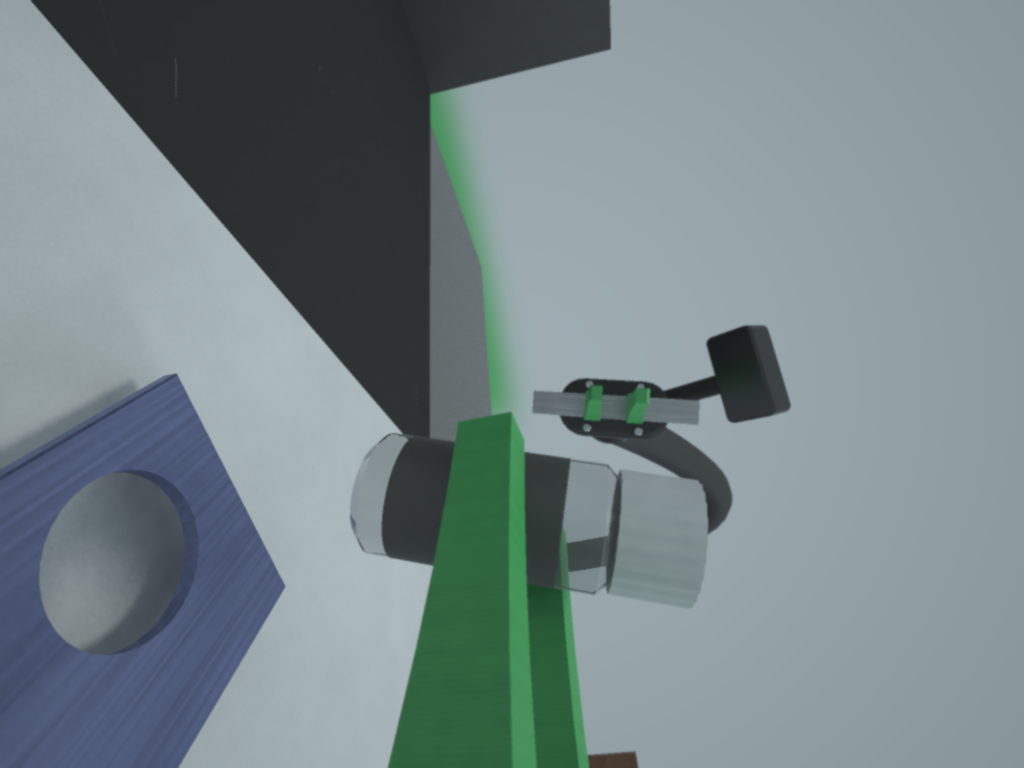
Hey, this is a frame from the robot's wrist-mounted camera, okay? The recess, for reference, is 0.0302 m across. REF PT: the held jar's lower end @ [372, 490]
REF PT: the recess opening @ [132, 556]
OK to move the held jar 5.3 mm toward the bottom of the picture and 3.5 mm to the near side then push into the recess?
Not yet. Tilt the held jar's rear end 17 degrees toward the top of the picture, pivoting on its leading end. Then make that move, and push it straight in.
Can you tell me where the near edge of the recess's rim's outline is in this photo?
[39, 573]
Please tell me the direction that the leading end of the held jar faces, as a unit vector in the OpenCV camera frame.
[-0.98, -0.12, 0.15]
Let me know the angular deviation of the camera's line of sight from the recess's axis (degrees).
45 degrees
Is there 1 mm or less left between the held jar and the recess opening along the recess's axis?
No
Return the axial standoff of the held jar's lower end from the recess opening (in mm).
43.1 mm
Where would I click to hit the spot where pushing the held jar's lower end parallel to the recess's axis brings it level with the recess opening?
[149, 523]
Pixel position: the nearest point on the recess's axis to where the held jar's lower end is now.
[366, 523]
